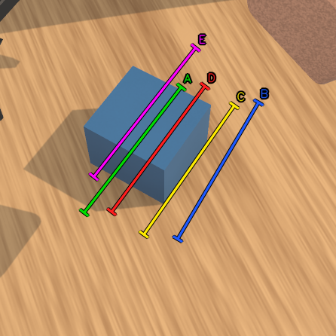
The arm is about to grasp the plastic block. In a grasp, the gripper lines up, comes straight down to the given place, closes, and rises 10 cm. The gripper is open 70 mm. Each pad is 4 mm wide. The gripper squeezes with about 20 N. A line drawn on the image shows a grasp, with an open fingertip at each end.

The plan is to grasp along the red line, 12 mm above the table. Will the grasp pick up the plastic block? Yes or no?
Yes
